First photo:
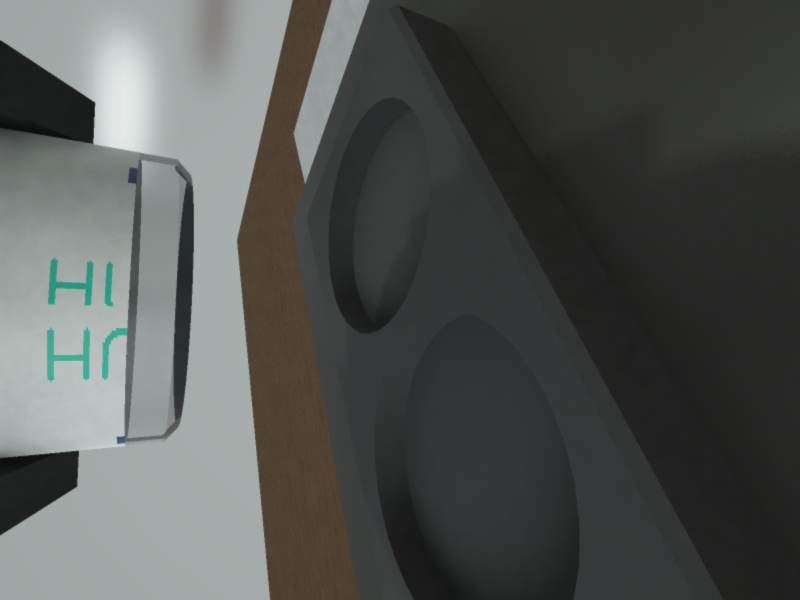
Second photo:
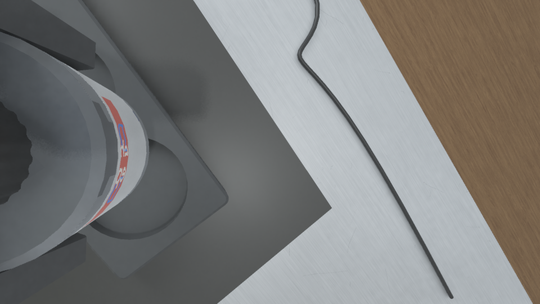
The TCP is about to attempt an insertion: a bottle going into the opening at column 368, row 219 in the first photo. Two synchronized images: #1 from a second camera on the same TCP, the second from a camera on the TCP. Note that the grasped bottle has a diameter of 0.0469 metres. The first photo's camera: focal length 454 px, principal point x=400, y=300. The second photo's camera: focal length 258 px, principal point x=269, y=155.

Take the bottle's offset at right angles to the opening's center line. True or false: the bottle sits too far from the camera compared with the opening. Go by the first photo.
False

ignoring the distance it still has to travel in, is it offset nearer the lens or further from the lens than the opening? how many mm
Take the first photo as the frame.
nearer the lens, 10.6 mm

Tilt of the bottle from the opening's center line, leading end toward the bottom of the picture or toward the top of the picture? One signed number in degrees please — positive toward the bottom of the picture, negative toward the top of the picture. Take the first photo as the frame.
0.0
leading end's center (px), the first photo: x=181, y=300
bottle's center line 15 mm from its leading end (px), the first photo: x=76, y=295
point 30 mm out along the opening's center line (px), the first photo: x=231, y=199
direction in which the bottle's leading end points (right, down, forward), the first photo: [0.87, 0.04, 0.48]
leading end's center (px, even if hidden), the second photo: x=78, y=149
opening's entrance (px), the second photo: x=133, y=188
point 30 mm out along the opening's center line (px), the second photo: x=113, y=200
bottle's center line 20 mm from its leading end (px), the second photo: x=45, y=150
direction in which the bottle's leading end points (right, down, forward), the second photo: [-0.25, -0.04, 0.97]
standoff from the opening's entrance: 38.5 mm
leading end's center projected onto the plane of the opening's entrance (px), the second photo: x=114, y=147
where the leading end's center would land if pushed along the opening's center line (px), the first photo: x=380, y=307
